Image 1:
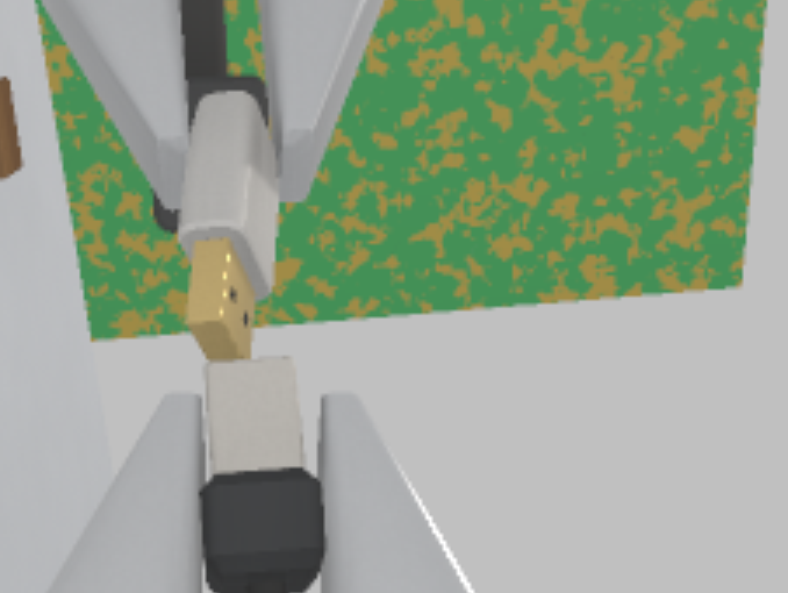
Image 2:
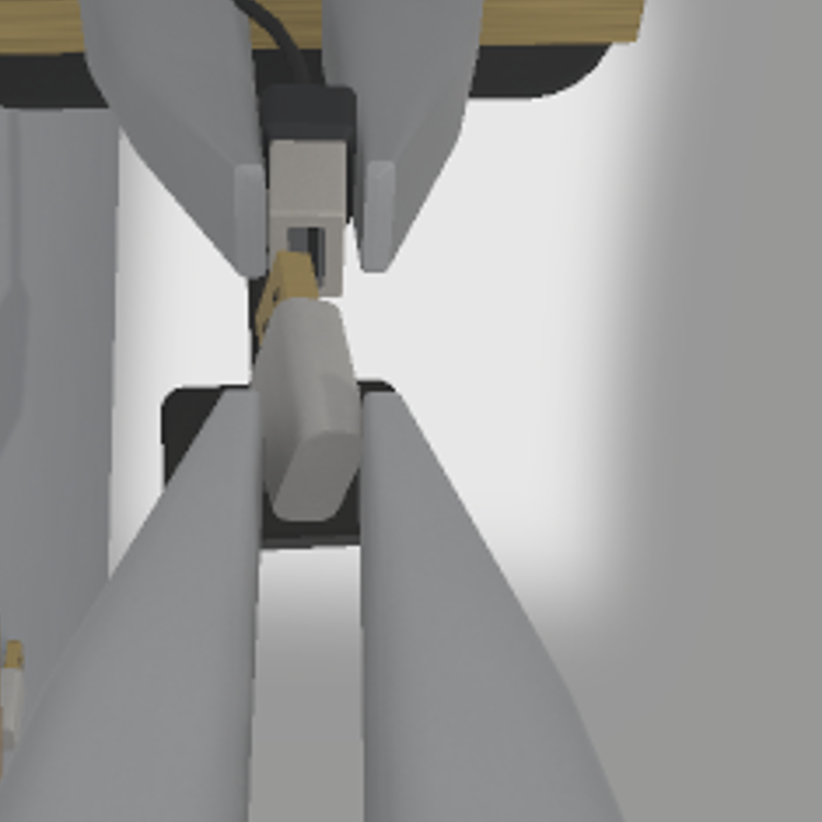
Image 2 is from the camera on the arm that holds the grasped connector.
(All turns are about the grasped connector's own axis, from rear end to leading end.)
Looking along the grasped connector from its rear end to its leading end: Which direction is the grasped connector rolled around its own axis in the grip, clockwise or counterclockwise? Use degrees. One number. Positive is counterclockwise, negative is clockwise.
-16
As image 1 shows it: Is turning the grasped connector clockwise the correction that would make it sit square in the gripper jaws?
Yes
